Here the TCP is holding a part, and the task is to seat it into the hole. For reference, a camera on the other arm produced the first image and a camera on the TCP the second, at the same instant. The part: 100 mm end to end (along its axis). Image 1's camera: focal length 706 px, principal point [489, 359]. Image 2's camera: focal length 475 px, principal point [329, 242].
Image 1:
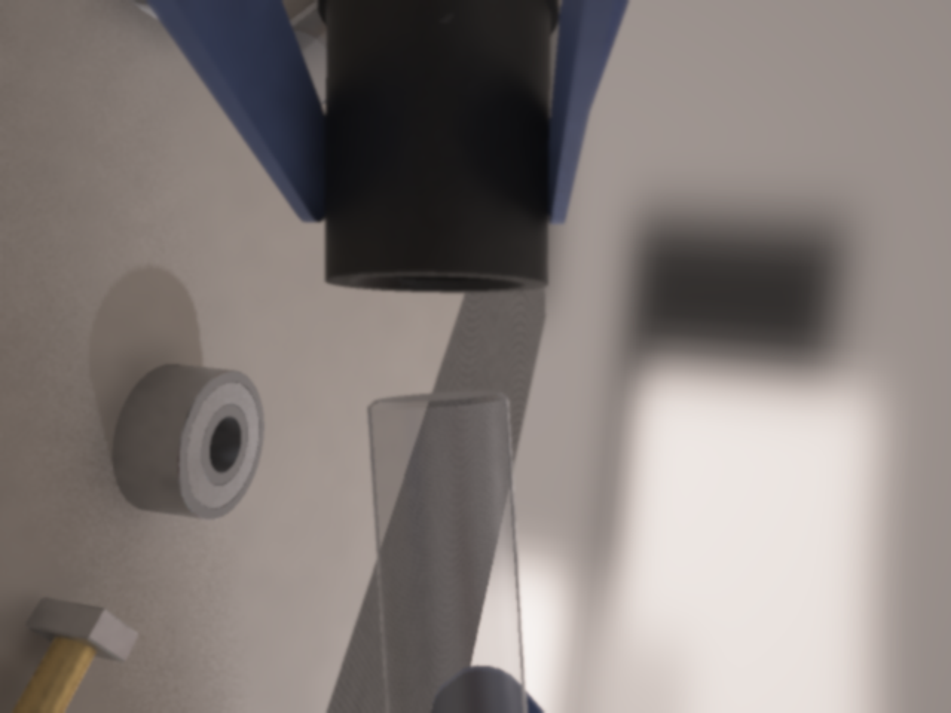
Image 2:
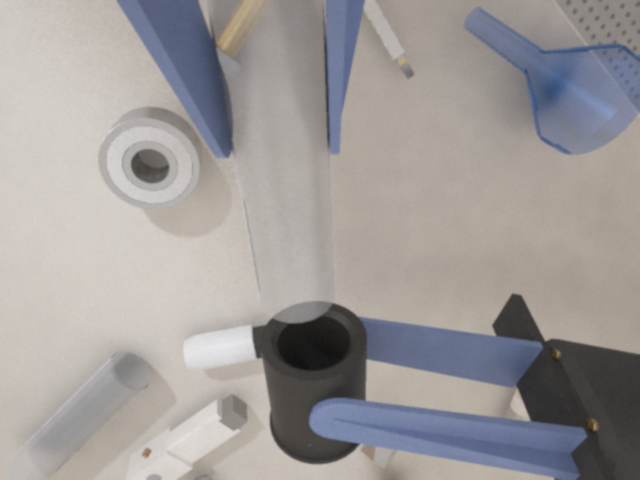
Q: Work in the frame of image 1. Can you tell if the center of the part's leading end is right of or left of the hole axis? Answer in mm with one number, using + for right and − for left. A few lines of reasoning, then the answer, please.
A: Tip at [437, 396], hole at [437, 284]
Gap along the axis ≈ 20.0 mm
Pushed straight in, it lands at [438, 286]
Its miss has a component of 1.4 px right
Scale that way ≈ 5.59 px/mm
Offset = 1.4 / 5.59 = 0.3 mm
=> +0.3

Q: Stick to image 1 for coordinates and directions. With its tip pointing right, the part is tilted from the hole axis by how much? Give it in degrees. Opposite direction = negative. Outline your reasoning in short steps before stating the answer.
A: Tip at [437, 396]
50 mm back along its center line: [454, 666]
If it were straight, that would be at [435, 667]
The difference has a component of 19.4 px right
At about 5.44 px/mm, that's 19.4 / 5.44 = 3.6 mm
Its back end leans asin(3.6 / 50) = 4° that way, so its tip points left
=> -4

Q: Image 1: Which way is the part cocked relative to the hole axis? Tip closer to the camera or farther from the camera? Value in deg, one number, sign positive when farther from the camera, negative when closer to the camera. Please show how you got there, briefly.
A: Tip at [437, 396]
50 mm back along its center line: [454, 666]
If it were straight, that would be at [435, 667]
The difference has a component of 0.7 px closer to the camera
At about 2.45 px/mm, that's 0.7 / 2.45 = 0.3 mm
Its back end leans asin(0.3 / 50) = 0° that way
=> 0

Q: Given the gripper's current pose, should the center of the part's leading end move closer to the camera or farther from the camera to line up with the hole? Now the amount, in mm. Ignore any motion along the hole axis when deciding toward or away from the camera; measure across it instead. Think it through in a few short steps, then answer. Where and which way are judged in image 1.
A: Image 1: tip at [437, 396], hole at [437, 284]
Image 2: tip at [297, 295], hole at [313, 337]
Let g be the gap along the axis, d the offset away from image 1's camera, and s the offset to the right in image 1
s ≈ 0.2 mm
In image 1 it looks 20.4 mm out along the axis: 1.0 g + 0.09 d = 20.4
In image 2 it looks -4.6 mm across the axis (right is positive): -0.99 d - 0.16 s = -4.6
Solving: g = 20.0 mm, d = 4.6 mm
=> 4.6 mm closer

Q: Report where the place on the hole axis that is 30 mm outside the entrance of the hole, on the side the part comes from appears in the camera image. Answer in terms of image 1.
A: [435, 454]

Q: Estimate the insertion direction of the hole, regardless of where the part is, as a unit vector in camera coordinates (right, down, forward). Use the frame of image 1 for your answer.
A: [0.01, -1.00, -0.02]

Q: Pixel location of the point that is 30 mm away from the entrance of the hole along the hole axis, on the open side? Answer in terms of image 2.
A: [309, 272]

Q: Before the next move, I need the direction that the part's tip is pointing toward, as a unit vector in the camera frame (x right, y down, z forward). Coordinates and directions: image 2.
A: [0.03, 0.77, 0.63]

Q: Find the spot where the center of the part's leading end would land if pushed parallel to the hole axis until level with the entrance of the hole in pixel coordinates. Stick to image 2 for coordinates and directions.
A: [301, 337]
